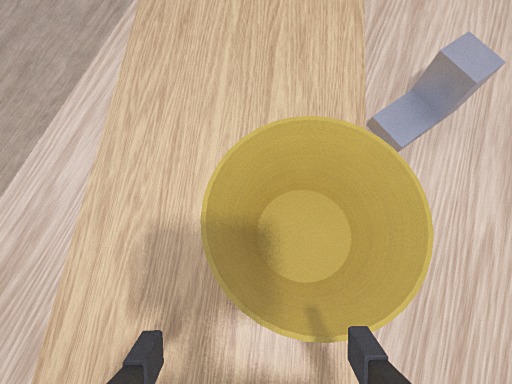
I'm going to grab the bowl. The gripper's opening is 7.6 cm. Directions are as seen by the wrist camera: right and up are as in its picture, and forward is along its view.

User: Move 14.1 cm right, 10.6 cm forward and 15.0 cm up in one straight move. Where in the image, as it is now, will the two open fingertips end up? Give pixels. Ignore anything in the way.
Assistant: [395, 75] and [497, 74]

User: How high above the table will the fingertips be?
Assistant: 8.6 cm

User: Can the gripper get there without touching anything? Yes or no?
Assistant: Yes

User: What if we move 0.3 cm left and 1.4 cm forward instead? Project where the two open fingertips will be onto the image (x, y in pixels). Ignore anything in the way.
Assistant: [166, 332] and [332, 328]
